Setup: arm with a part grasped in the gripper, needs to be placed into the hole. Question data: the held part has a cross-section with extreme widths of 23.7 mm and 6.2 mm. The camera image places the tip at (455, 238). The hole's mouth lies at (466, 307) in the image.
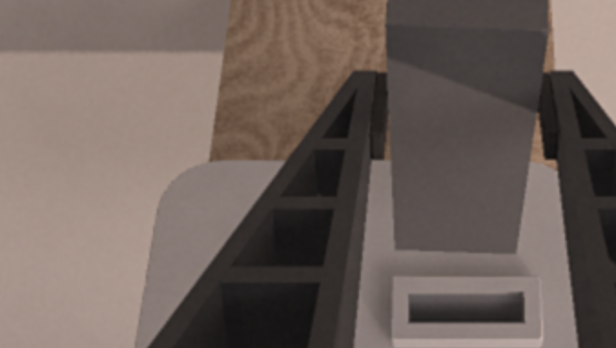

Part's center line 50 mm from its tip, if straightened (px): (456, 110)
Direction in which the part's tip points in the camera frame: [-0.02, 0.61, 0.79]
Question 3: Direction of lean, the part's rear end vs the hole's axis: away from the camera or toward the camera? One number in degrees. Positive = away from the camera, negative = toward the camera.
+2
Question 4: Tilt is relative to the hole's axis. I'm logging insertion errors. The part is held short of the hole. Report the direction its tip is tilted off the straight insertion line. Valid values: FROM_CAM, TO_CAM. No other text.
TO_CAM
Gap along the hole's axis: 21.2 mm
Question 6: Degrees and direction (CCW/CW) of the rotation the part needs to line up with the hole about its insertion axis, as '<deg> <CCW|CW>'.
2 CCW
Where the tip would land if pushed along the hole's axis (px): (455, 279)
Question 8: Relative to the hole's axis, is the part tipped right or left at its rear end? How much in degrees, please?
Right, 1°
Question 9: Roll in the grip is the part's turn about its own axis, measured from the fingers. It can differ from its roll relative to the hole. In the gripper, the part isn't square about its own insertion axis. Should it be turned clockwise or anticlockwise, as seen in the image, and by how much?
anticlockwise, 2°
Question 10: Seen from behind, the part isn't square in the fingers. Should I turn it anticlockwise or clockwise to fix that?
anticlockwise
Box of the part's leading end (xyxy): [394, 221, 516, 255]
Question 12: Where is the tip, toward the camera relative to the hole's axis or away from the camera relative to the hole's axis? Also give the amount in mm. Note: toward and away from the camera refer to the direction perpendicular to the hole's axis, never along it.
Away, 6.0 mm
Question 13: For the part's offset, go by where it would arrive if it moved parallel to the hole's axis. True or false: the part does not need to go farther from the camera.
True
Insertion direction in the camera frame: [0.00, 0.58, 0.81]
